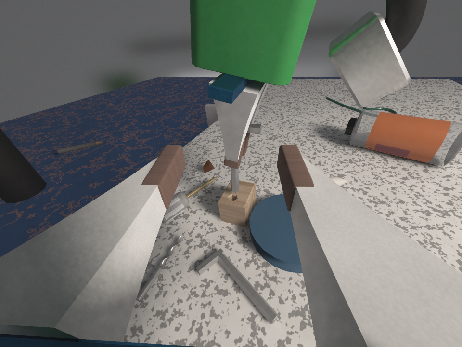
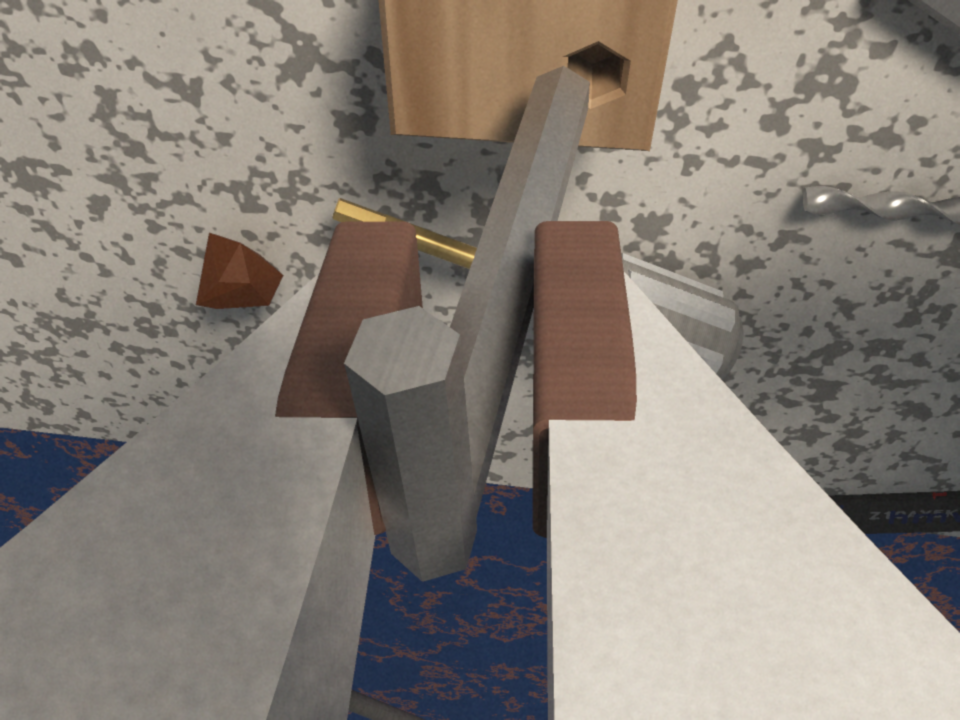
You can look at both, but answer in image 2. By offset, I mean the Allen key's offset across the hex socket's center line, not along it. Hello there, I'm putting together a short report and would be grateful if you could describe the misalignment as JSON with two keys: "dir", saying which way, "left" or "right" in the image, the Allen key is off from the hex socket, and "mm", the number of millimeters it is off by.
{"dir": "left", "mm": 4.2}
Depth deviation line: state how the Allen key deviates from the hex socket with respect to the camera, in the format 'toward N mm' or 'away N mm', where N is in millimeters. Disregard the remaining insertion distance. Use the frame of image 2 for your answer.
toward 1.6 mm
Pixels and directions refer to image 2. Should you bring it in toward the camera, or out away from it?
Out away from it
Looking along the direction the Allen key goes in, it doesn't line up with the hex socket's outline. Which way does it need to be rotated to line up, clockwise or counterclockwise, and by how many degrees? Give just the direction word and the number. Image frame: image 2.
clockwise 2.6
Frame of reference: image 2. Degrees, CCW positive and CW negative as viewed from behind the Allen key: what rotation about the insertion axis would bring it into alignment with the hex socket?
-2.6°
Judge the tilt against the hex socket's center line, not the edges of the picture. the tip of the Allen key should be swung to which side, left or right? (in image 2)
left
